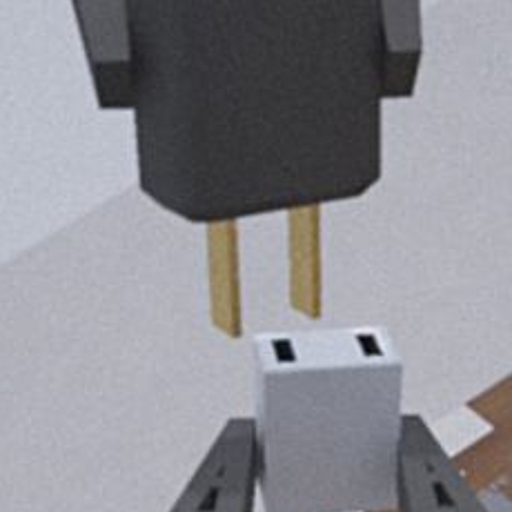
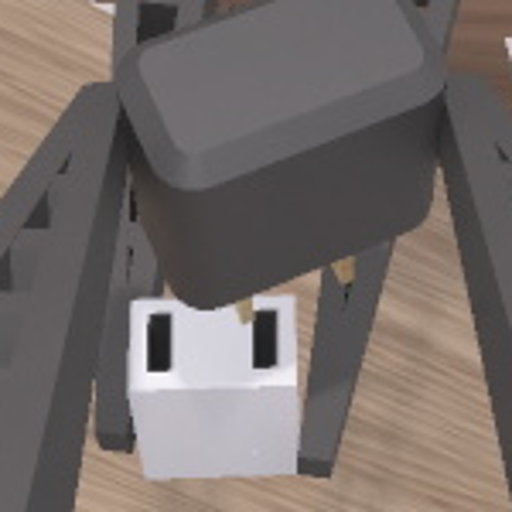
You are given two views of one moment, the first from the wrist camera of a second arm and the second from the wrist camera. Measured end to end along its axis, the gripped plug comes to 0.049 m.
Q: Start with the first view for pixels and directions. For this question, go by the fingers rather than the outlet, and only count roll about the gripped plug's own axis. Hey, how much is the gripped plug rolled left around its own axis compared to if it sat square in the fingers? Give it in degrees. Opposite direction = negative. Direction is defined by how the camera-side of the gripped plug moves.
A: -22

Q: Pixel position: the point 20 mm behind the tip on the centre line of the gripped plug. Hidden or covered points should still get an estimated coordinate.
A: (262, 182)

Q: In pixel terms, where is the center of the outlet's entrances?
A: (326, 347)

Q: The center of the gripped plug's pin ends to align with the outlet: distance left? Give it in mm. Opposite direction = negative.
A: -9

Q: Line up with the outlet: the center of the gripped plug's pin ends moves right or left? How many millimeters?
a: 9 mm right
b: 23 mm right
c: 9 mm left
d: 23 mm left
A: a

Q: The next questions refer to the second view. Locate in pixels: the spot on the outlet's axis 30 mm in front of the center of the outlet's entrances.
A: (197, 205)

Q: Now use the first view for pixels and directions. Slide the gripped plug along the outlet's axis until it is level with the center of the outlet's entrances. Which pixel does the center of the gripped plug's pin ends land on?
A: (267, 364)

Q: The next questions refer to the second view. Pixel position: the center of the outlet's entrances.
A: (212, 340)

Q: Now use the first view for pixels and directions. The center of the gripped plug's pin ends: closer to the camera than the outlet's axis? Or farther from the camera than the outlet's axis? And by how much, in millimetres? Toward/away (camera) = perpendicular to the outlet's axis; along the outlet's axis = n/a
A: 5 mm closer

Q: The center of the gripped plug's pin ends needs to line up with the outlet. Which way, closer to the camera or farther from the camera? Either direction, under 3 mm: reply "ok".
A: farther

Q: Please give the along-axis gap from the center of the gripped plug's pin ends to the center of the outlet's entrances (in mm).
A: 6

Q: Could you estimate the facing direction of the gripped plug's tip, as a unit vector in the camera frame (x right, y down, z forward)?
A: [0.01, 0.92, 0.39]

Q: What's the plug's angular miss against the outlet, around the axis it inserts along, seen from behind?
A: 22 degrees counterclockwise

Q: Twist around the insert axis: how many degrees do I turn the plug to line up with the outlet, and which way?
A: 22°, clockwise

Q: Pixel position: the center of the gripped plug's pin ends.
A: (267, 323)

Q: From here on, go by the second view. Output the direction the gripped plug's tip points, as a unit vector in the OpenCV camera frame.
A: [-0.01, 0.56, 0.83]

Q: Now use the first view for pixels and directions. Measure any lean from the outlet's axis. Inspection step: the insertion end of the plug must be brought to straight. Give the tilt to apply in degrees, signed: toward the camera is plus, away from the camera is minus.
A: -5°

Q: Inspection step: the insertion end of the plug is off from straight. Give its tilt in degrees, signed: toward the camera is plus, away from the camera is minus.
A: 5°

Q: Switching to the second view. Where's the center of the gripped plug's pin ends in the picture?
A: (287, 281)

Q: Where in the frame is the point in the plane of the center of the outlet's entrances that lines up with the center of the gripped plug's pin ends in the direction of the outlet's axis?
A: (288, 308)

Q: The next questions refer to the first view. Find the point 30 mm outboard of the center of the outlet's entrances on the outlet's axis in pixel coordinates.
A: (328, 148)

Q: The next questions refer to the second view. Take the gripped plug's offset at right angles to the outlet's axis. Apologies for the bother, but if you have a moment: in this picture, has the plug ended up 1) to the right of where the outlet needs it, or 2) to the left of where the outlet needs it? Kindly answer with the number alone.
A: 1

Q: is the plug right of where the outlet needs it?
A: yes
